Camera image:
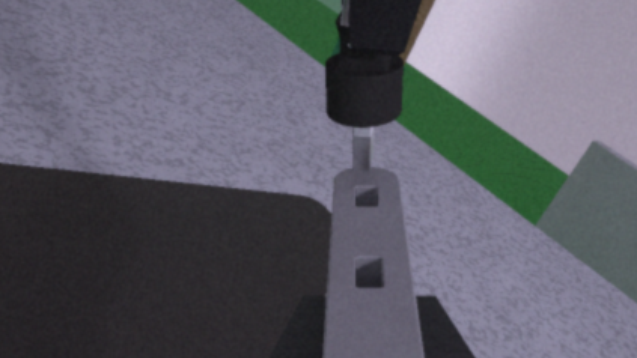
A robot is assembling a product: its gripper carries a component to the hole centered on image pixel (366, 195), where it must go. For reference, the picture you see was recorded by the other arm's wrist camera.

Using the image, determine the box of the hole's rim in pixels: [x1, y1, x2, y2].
[355, 185, 378, 206]
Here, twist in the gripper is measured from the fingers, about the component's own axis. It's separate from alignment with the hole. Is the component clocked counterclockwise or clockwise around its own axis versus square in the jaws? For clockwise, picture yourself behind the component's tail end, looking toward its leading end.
clockwise
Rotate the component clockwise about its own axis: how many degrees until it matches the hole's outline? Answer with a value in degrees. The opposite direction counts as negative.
-5.6
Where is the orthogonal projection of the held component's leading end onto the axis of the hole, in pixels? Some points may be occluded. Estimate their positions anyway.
(366, 184)
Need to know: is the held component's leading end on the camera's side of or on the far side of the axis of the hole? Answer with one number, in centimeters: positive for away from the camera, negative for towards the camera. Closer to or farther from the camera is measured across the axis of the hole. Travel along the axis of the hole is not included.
1.41
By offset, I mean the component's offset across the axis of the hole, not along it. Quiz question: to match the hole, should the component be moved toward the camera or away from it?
Toward it
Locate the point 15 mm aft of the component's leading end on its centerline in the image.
(364, 104)
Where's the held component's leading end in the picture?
(363, 163)
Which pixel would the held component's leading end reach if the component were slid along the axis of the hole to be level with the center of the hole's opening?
(363, 173)
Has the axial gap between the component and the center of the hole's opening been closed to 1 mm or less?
no
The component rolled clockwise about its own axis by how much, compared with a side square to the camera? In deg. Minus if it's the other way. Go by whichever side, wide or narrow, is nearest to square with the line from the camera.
4.8
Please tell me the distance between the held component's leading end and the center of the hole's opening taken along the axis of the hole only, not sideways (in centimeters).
0.28
